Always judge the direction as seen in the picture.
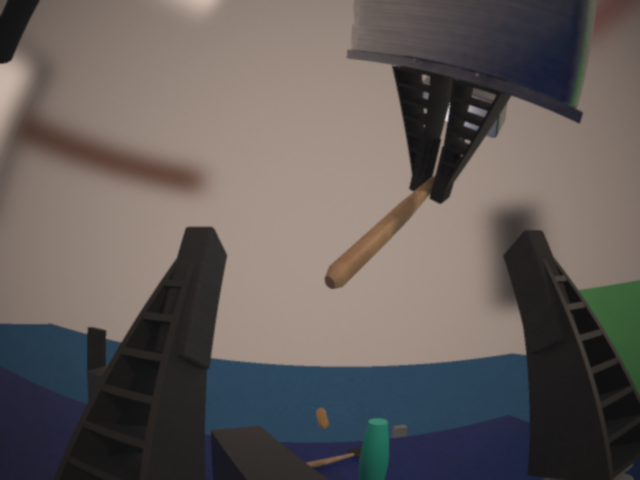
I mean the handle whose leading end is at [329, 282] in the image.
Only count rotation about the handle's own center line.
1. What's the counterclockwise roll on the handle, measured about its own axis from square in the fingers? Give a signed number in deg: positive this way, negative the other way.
-0.2
